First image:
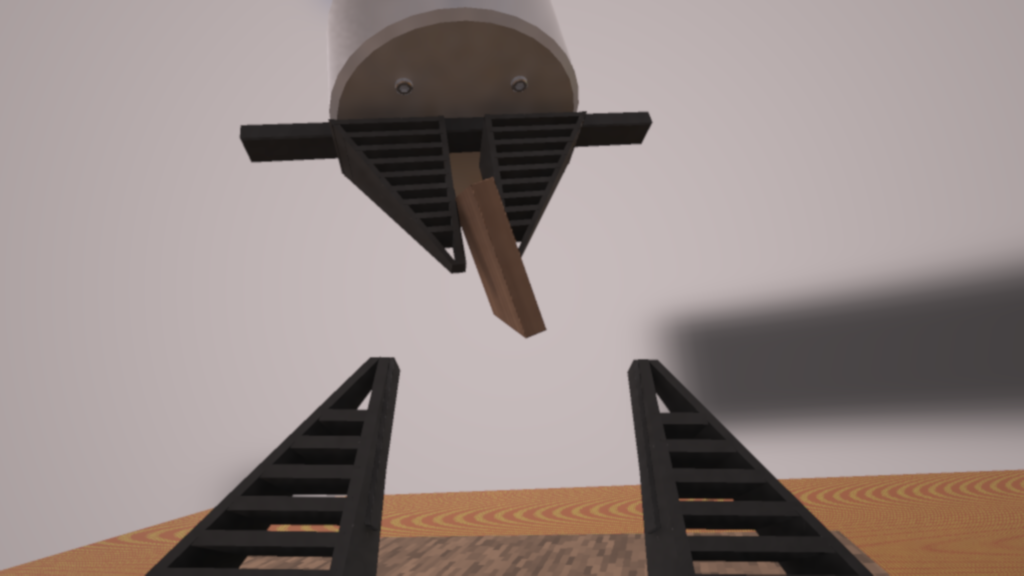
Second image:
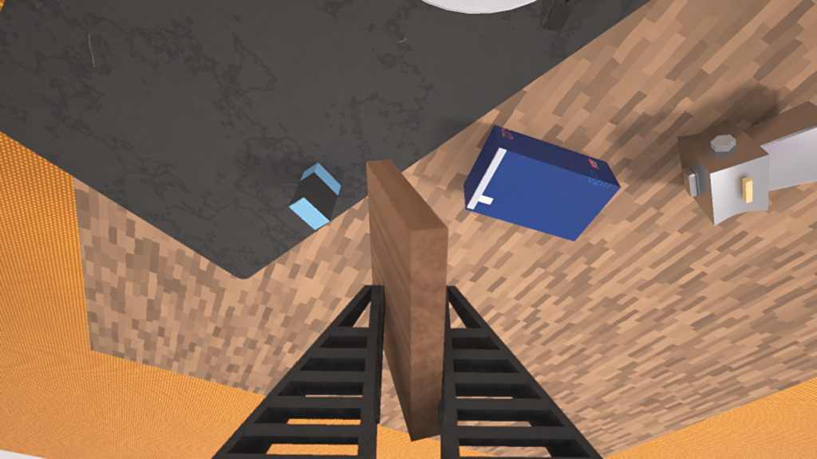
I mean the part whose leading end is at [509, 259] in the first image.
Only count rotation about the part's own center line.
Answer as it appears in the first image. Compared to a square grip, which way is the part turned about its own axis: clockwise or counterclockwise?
Counterclockwise
